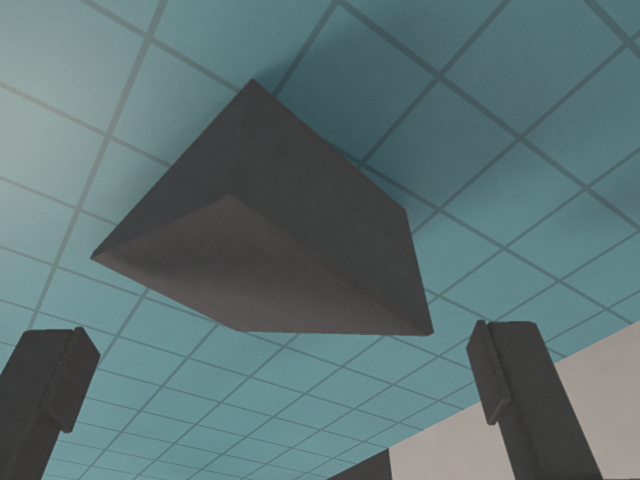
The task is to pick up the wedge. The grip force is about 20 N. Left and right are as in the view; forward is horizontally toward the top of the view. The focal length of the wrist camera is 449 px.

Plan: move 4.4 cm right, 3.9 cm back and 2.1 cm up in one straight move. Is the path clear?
Yes

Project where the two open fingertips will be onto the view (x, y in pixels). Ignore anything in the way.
[263, 470] and [604, 464]

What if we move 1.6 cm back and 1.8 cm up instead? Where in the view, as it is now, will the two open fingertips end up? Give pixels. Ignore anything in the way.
[91, 429] and [473, 421]

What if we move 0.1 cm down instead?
[93, 338] and [470, 331]

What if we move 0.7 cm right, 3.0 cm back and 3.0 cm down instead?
[168, 315] and [449, 310]

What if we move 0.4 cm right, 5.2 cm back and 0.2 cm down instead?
[158, 415] and [445, 410]
